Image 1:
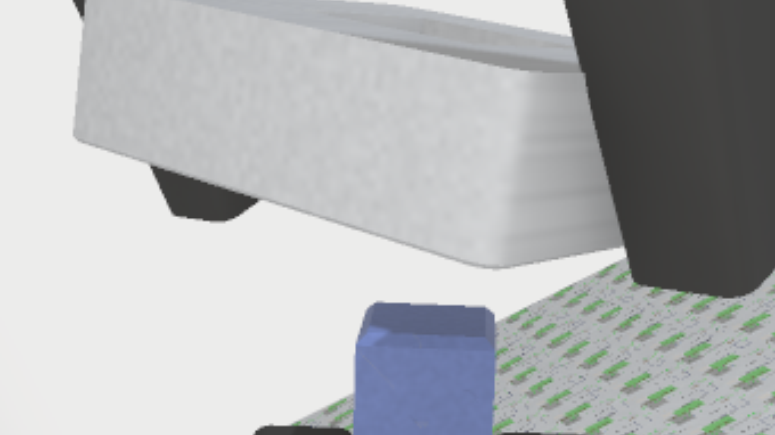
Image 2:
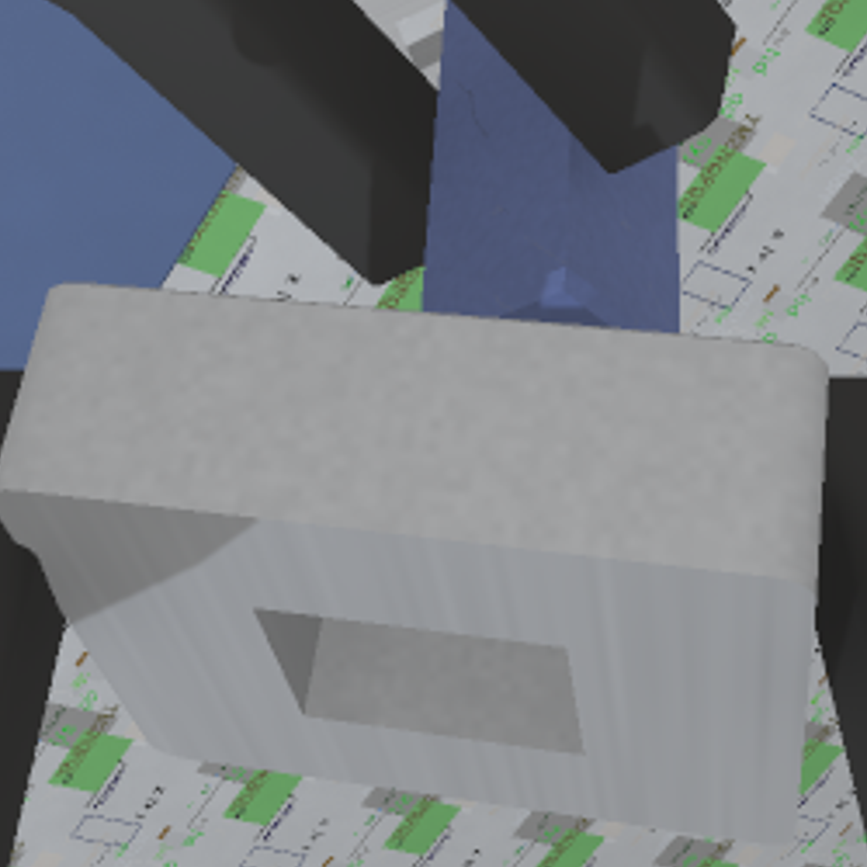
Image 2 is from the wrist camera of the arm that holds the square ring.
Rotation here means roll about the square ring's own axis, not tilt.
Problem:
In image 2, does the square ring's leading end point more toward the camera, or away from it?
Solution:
away
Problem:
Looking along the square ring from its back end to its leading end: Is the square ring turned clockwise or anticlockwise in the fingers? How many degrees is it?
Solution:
6° anticlockwise
